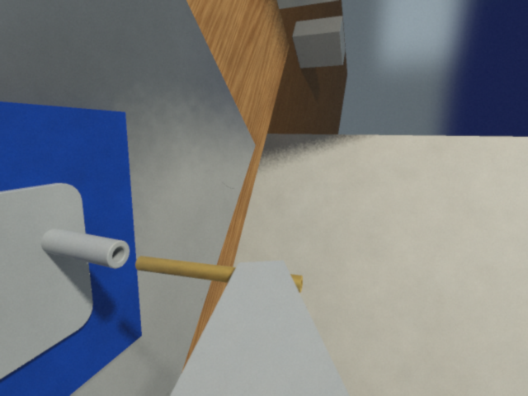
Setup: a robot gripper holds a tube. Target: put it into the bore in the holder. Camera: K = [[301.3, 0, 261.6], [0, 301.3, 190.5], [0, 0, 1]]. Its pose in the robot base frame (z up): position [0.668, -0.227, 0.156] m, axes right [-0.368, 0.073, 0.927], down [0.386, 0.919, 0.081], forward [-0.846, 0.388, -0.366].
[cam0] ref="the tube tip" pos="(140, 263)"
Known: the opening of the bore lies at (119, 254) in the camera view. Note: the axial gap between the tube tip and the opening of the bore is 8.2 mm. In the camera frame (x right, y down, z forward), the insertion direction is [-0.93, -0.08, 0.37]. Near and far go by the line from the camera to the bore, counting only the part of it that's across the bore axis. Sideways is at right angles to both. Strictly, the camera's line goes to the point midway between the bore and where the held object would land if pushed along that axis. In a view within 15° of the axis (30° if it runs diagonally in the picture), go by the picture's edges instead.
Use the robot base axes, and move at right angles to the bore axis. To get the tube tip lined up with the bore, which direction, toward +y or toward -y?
-y
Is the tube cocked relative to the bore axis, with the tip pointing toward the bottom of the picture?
yes
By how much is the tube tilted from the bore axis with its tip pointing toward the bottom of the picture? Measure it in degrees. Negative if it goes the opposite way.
4
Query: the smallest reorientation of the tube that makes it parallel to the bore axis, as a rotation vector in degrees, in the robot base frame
[0, 5, 0]
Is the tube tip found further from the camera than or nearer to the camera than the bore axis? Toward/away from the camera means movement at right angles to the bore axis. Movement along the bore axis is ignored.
further
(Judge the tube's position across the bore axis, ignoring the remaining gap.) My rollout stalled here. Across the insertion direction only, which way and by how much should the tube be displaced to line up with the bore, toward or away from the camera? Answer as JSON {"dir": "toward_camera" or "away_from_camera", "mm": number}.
{"dir": "toward_camera", "mm": 5}
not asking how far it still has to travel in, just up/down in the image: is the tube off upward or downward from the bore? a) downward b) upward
a
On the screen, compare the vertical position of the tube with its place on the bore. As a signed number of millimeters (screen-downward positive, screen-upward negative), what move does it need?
-2 mm
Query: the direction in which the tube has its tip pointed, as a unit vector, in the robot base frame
[0.10, 0.00, -1.00]
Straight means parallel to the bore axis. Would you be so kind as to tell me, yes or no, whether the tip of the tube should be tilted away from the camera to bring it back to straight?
Yes
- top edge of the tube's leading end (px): (142, 255)
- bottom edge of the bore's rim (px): (116, 262)
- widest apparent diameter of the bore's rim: 16 px
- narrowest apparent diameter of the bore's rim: 11 px
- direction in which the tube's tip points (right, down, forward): [-0.96, -0.04, 0.28]
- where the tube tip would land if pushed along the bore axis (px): (126, 260)
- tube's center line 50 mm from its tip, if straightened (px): (241, 284)
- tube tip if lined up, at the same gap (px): (133, 257)
